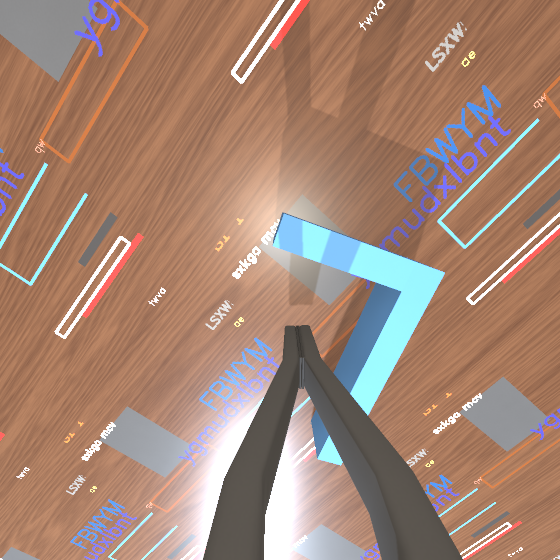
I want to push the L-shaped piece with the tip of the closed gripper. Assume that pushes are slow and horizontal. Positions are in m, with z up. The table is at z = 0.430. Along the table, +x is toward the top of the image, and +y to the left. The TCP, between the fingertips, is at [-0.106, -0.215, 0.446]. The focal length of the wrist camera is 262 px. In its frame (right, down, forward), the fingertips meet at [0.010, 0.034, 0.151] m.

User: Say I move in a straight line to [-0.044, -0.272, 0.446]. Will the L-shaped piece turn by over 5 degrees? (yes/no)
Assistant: yes
